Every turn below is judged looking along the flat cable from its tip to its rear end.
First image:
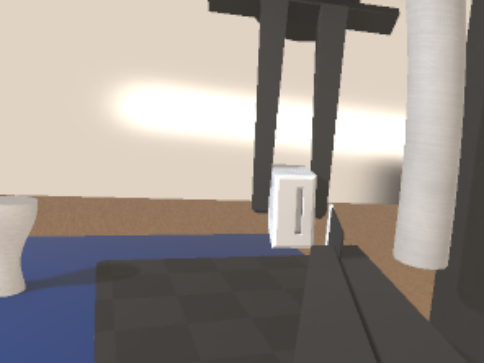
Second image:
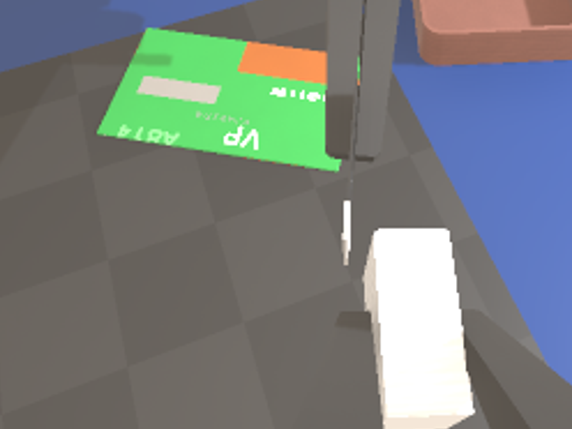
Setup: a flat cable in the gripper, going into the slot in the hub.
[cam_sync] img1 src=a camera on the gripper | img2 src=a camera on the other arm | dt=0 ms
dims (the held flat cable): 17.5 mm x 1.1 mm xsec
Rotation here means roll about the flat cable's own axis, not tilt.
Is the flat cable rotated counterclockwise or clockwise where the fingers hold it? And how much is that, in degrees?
Counterclockwise, 6°
